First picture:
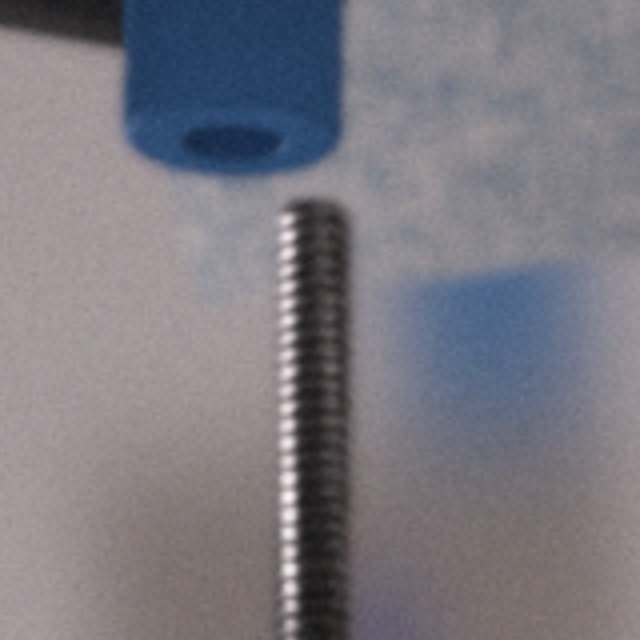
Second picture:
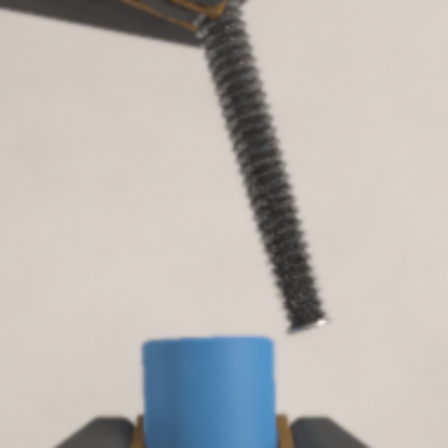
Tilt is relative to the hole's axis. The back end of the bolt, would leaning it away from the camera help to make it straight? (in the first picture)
Yes
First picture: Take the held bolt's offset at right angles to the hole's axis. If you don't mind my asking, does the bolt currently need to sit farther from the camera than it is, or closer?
closer
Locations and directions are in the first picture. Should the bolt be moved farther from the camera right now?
No
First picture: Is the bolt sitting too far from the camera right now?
Yes
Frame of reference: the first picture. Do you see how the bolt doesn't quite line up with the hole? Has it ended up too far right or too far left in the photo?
It's ended up too far right.
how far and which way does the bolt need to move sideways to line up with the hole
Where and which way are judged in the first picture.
5 mm left
